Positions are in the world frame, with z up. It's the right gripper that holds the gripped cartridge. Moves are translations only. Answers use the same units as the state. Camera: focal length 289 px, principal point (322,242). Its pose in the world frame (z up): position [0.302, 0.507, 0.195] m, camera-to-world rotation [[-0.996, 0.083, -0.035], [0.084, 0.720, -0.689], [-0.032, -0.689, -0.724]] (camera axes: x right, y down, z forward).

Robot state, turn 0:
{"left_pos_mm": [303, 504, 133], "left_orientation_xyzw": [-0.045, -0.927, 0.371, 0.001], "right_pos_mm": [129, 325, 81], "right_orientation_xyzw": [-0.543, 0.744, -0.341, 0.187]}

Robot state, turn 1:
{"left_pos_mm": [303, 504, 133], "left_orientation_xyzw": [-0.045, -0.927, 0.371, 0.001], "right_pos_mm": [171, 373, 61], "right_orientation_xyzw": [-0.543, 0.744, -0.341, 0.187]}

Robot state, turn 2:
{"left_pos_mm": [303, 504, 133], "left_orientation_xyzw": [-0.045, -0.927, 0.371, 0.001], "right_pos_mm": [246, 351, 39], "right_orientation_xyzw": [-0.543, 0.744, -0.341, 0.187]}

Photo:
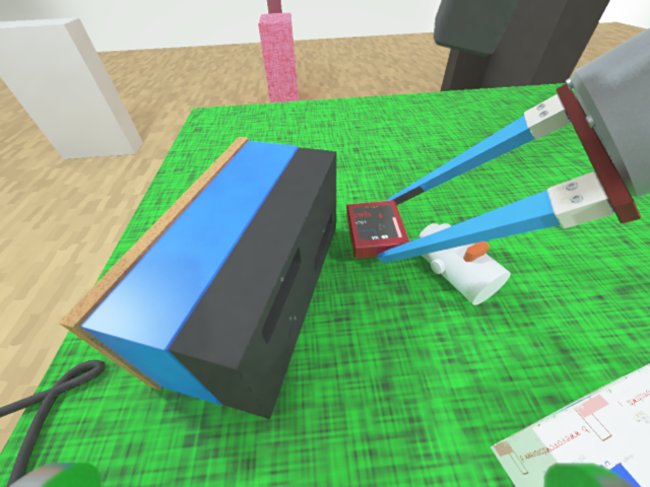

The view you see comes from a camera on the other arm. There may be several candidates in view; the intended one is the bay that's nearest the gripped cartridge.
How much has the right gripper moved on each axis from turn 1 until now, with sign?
[75, -22, -22]

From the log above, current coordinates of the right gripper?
[246, 351, 39]
